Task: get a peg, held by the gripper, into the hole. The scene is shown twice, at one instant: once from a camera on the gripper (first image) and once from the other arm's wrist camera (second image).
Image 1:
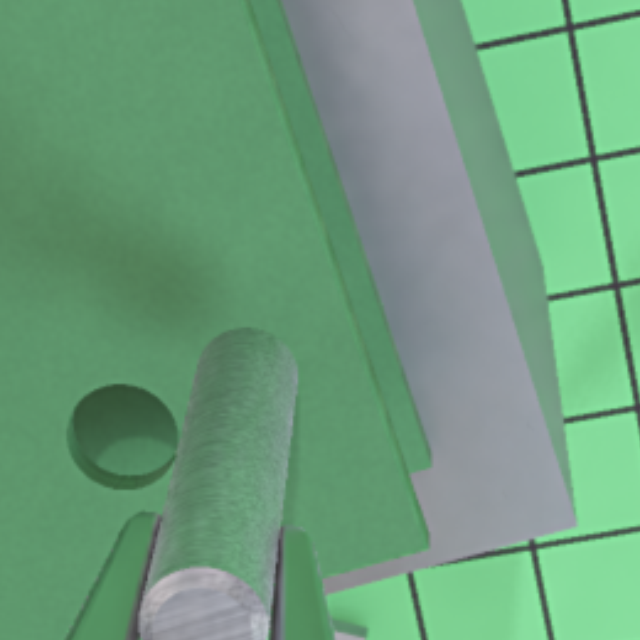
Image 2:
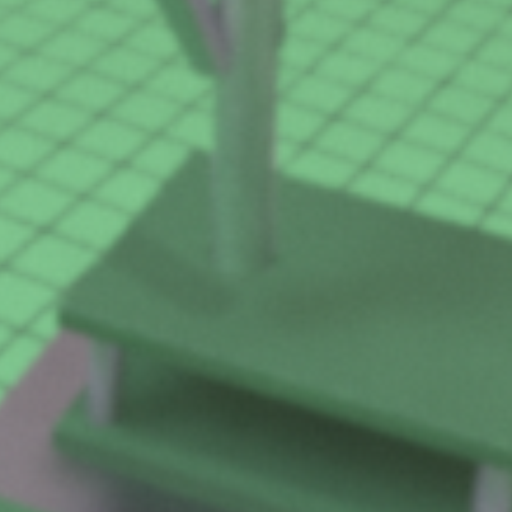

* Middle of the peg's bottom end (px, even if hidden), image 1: (247, 371)
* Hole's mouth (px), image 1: (122, 437)
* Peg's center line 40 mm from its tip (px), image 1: (209, 590)
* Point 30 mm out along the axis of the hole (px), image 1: (67, 574)
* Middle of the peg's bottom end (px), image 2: (242, 264)
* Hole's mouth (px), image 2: (242, 254)
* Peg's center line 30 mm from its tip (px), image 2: (246, 66)
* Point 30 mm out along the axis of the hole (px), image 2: (257, 70)
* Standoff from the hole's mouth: 8.9 mm
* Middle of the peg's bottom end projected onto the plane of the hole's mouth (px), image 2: (237, 319)
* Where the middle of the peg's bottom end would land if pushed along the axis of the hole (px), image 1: (256, 338)
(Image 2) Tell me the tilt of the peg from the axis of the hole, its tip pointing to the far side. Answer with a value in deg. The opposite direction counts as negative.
-1
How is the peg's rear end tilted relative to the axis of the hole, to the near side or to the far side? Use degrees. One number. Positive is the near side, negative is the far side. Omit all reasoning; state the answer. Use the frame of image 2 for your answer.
-1
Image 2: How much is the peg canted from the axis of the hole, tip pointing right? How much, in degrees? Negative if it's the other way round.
3
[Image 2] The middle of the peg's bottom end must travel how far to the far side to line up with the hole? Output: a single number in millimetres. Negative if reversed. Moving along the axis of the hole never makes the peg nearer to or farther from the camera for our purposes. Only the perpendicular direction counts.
15.2
